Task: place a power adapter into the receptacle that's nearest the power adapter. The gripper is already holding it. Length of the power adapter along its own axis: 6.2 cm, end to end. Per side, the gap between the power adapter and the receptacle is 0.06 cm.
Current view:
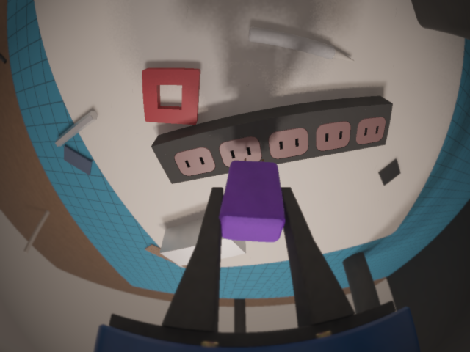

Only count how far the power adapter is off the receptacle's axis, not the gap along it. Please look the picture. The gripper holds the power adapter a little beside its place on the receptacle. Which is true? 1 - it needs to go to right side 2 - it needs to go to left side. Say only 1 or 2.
2

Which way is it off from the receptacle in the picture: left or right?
Right

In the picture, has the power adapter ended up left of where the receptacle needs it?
No

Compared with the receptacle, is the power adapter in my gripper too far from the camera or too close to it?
It's too far from the camera.

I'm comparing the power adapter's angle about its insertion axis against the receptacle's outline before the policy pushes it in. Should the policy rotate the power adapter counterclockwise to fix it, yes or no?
Yes.

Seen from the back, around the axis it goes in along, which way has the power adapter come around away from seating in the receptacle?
Clockwise

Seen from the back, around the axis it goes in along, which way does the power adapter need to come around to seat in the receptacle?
Counterclockwise

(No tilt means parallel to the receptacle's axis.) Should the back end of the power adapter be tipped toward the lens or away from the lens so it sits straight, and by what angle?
Away from the lens, 4°

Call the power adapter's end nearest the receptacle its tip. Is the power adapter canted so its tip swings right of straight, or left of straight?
Right
